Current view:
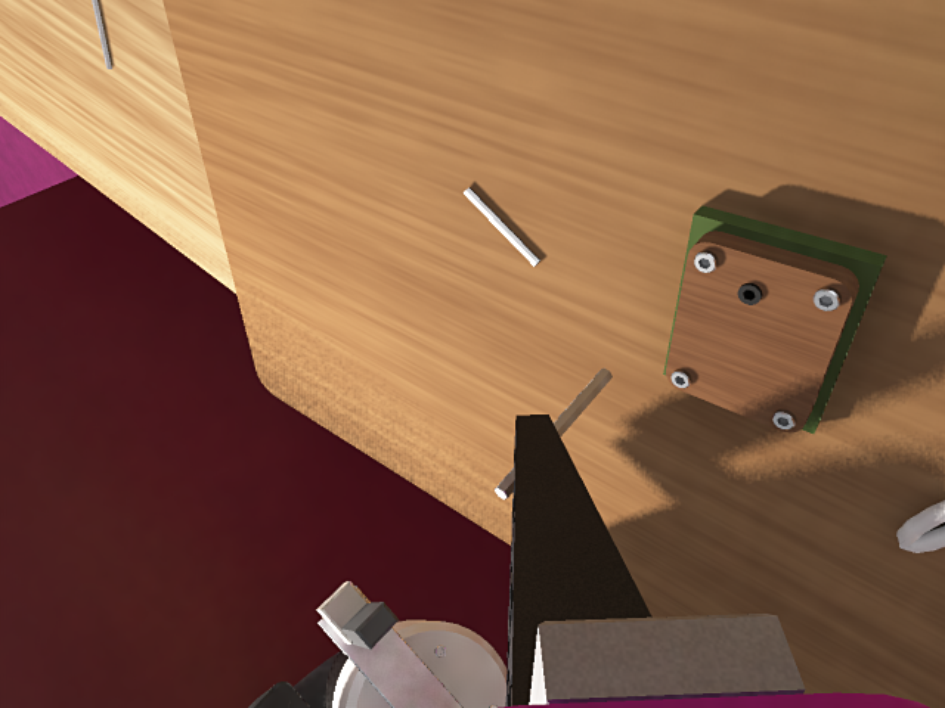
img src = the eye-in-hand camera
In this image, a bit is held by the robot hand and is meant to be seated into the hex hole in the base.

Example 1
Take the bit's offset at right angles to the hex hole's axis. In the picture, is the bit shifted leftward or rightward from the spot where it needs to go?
It's shifted leftward.

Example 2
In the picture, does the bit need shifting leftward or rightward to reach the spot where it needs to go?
It needs shifting rightward.

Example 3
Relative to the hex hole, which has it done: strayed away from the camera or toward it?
toward

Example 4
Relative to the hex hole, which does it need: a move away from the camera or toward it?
away

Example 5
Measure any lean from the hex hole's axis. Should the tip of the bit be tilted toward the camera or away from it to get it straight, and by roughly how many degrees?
Away from the camera, 5°

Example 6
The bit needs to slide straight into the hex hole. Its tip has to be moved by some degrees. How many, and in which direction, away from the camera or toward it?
5 degrees, away from the camera.
